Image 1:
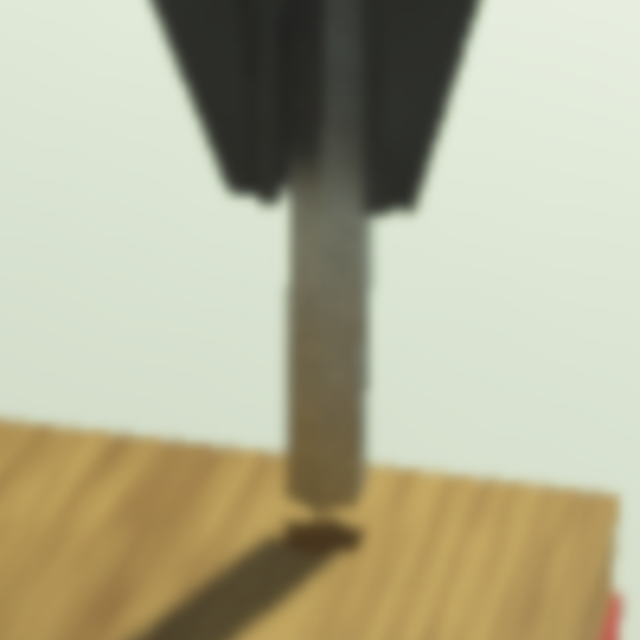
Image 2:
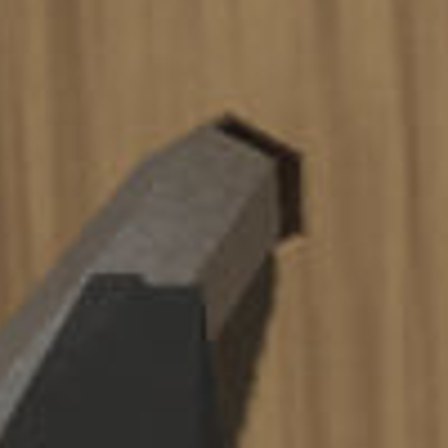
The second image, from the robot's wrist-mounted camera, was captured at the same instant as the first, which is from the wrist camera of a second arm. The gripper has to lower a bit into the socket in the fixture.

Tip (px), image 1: (324, 493)
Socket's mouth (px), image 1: (320, 535)
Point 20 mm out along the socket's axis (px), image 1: (331, 332)
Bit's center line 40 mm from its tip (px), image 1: (334, 102)
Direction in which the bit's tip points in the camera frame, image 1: [0.03, 0.83, 0.56]
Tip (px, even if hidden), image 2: (213, 193)
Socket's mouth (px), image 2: (231, 198)
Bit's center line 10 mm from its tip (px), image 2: (165, 259)
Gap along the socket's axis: 3.9 mm
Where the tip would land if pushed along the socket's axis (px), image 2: (231, 182)
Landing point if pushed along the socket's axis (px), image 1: (322, 531)
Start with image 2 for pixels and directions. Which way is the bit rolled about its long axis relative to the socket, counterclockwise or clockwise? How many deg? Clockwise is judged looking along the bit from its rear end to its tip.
0 degrees
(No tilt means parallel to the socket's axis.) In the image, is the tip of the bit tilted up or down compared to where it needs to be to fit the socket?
up
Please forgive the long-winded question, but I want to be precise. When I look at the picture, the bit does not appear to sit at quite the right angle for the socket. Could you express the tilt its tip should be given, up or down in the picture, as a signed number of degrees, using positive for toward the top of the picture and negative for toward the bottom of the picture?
-10°
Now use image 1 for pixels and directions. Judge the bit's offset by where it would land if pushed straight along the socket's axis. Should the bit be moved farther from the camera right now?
No
